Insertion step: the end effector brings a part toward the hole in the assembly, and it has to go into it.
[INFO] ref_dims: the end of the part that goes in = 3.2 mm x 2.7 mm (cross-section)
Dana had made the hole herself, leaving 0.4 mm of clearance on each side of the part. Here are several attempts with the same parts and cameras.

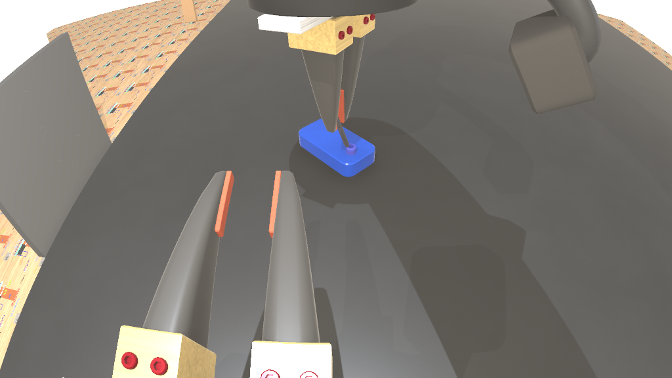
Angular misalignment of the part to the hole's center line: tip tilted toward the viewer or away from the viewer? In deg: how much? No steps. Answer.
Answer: Away, 14 degrees
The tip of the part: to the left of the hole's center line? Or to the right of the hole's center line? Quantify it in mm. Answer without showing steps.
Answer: Left, 2.5 mm
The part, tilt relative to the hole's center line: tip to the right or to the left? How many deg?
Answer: Right, 14 degrees
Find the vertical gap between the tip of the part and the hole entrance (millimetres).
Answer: 1.9 mm

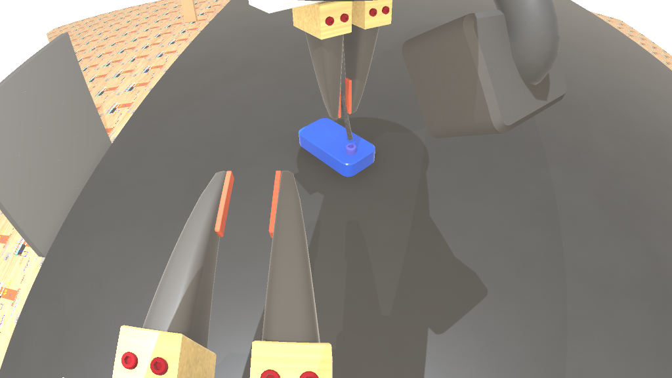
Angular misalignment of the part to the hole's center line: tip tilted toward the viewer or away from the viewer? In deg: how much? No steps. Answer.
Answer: Away, 10 degrees
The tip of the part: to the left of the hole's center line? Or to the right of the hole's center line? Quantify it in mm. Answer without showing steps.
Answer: Left, 0.5 mm
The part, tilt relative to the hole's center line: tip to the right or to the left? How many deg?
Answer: Right, 9 degrees
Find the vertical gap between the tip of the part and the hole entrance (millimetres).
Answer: 8.3 mm

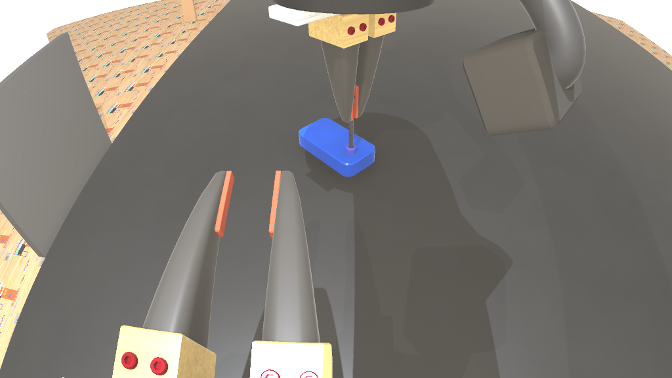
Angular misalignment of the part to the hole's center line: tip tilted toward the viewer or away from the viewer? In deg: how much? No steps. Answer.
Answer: 0 degrees
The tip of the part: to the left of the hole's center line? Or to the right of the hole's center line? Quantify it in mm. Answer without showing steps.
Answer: 0.0 mm
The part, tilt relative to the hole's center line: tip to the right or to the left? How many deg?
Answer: 0 degrees
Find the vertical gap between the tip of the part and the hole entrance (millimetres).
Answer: 0.1 mm

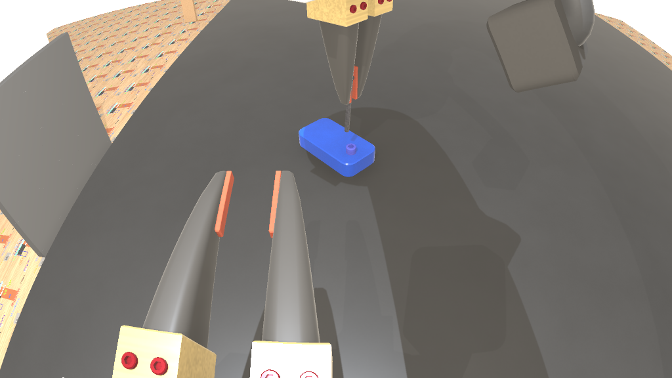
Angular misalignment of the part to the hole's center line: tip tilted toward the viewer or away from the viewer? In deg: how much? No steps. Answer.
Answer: Toward, 5 degrees
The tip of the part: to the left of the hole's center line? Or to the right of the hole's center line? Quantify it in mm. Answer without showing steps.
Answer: Left, 2.9 mm
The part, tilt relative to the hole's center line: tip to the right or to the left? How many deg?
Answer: Left, 4 degrees
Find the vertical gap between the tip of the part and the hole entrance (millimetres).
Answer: 9.7 mm

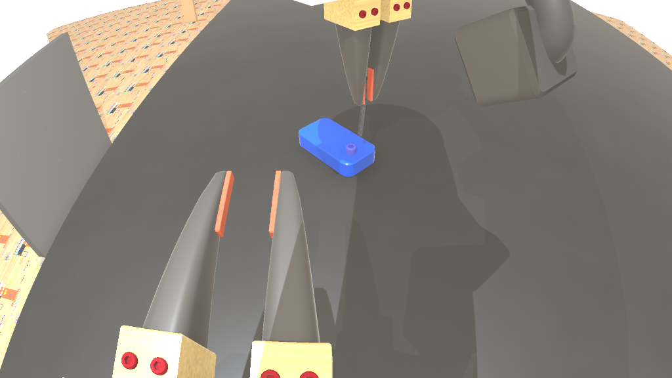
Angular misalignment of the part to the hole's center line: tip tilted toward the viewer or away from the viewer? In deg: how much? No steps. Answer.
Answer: Toward, 27 degrees
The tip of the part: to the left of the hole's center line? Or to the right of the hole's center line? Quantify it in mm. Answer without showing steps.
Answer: Right, 5.5 mm
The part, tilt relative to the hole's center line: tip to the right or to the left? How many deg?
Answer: Left, 5 degrees
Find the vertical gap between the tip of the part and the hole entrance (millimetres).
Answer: 7.3 mm

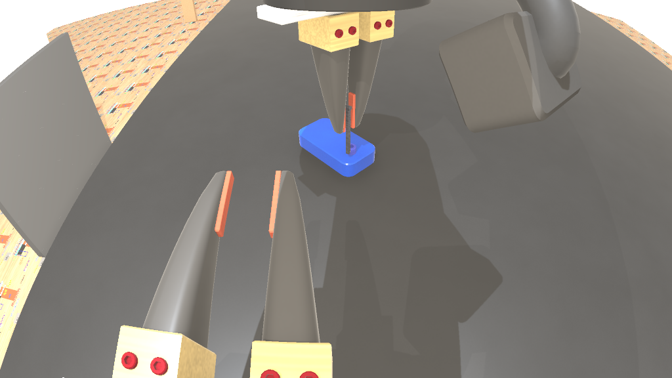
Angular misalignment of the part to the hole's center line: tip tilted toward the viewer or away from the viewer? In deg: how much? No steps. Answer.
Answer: Away, 8 degrees
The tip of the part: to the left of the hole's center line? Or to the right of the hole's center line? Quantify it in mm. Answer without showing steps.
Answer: Left, 1.9 mm
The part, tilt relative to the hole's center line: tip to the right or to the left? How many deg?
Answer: 0 degrees
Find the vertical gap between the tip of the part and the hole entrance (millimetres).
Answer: 0.3 mm

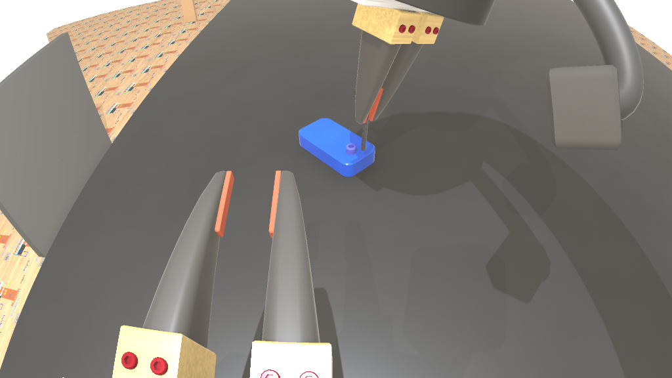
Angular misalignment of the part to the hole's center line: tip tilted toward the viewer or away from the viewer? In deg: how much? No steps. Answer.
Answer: Toward, 3 degrees
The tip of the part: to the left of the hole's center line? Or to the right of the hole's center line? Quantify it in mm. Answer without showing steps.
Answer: Right, 7.8 mm
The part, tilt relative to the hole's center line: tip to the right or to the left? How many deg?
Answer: Left, 3 degrees
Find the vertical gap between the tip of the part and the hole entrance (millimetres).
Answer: 2.6 mm

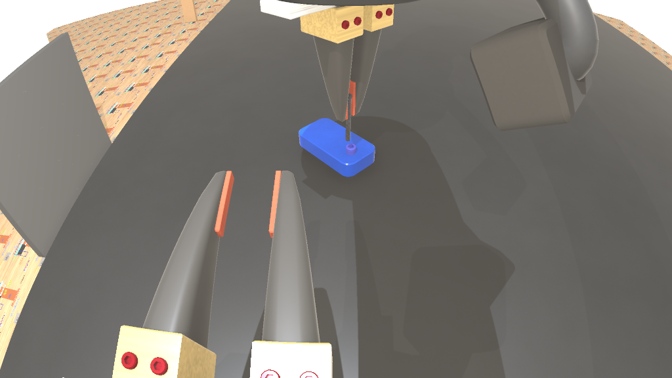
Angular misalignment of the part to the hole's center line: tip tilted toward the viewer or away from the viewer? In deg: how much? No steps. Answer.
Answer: Away, 11 degrees
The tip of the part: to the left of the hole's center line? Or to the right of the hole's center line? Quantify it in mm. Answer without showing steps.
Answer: Left, 2.0 mm
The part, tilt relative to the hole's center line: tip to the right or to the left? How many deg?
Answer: Left, 1 degree
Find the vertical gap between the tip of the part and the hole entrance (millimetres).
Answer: 5.9 mm
